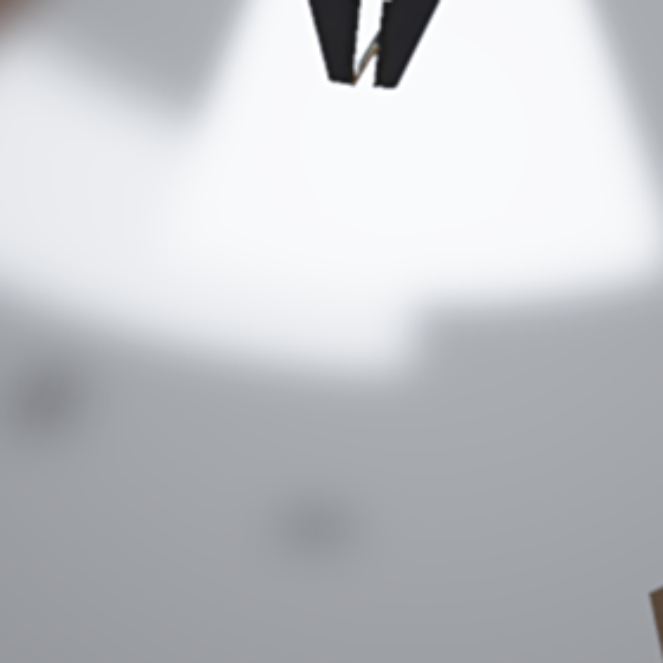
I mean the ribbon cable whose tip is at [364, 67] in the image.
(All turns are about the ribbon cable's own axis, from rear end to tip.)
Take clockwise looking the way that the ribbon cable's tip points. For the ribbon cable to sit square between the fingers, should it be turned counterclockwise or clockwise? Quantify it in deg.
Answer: Clockwise, 24.7°

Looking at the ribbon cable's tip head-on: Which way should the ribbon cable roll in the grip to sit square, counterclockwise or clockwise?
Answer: Counterclockwise

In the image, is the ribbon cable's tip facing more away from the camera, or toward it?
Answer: Toward

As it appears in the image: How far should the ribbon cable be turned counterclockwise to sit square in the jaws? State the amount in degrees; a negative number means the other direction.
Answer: 24.7
